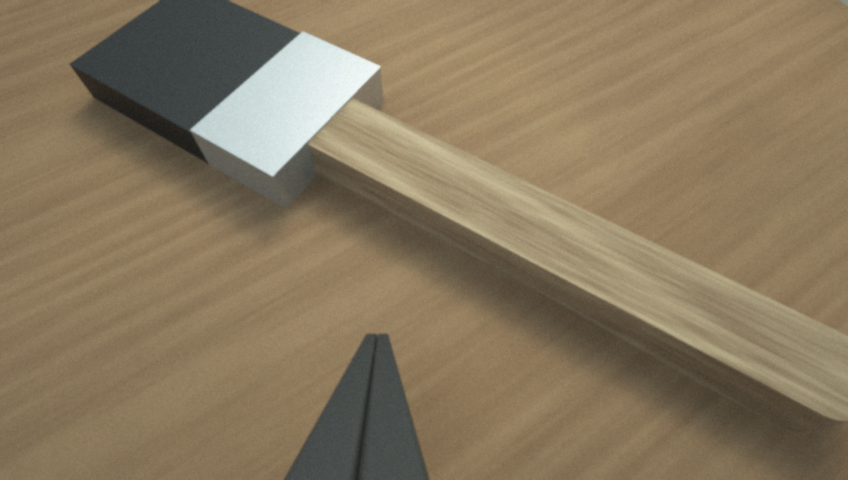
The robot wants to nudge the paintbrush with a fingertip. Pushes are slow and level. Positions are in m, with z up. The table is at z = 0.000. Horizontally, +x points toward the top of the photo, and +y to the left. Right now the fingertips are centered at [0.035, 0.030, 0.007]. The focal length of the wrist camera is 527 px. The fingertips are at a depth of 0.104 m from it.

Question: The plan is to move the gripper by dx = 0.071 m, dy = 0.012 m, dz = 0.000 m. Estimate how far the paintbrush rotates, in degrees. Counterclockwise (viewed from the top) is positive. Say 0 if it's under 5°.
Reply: 0

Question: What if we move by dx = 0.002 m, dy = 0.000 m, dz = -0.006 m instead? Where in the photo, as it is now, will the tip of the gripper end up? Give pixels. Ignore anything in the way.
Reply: [381, 347]
